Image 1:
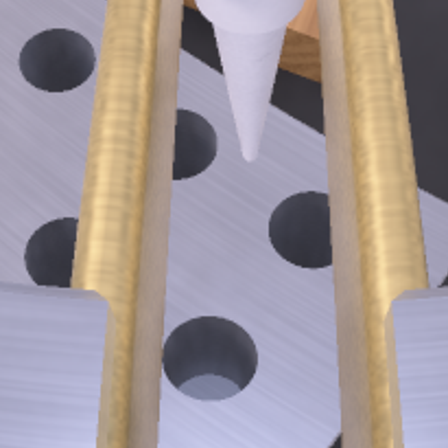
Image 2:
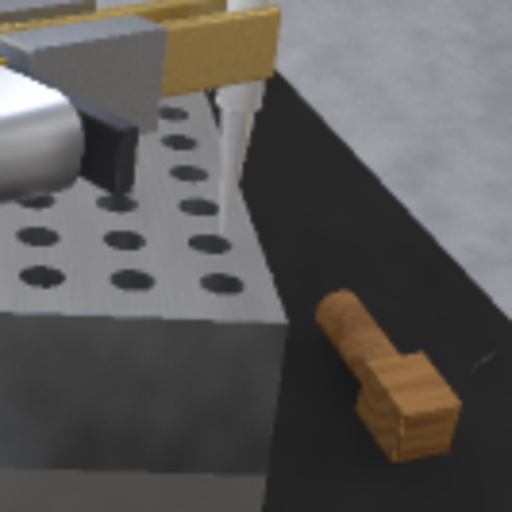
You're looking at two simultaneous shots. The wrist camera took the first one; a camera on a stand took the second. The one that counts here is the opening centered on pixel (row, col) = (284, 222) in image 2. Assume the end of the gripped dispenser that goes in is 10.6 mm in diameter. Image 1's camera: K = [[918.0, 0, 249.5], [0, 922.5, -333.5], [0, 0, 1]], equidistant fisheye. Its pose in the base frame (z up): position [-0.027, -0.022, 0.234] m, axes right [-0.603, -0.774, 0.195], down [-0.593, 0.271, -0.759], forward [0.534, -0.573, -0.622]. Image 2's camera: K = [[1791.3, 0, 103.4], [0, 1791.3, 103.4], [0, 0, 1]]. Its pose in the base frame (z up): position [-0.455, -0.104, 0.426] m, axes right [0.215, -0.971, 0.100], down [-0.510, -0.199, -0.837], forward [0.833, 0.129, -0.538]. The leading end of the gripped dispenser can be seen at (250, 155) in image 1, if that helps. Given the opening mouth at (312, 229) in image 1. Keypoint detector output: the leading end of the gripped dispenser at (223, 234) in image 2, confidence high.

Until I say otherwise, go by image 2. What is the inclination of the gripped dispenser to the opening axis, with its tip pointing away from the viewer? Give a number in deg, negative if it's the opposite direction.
-3

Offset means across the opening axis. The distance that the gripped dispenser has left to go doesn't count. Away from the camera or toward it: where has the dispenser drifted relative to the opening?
Away from it

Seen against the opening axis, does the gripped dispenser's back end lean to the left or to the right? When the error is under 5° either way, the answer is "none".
none
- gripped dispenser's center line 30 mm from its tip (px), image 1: (250, 49)
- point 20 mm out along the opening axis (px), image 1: (325, 178)
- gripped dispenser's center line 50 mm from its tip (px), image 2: (241, 82)
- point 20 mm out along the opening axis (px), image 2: (229, 225)
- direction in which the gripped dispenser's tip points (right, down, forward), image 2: [-0.09, 0.94, 0.32]
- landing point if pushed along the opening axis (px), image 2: (219, 264)
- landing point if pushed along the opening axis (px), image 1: (247, 182)
